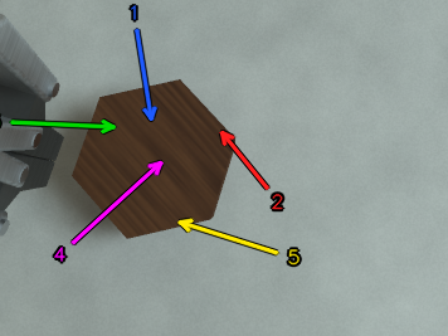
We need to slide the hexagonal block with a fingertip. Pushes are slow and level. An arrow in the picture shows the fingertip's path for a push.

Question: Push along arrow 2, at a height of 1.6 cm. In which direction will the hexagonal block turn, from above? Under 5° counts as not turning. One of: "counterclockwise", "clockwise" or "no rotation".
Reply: counterclockwise
